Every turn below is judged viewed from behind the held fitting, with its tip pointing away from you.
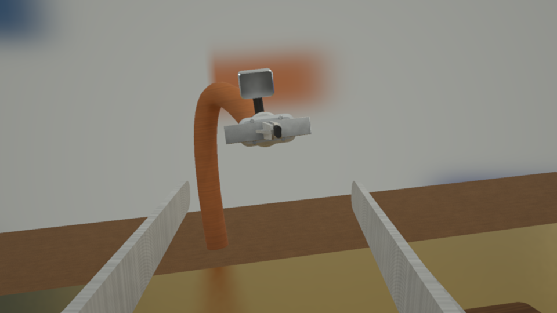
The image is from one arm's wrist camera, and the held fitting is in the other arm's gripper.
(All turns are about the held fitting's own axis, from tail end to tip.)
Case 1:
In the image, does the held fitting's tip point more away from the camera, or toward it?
Toward
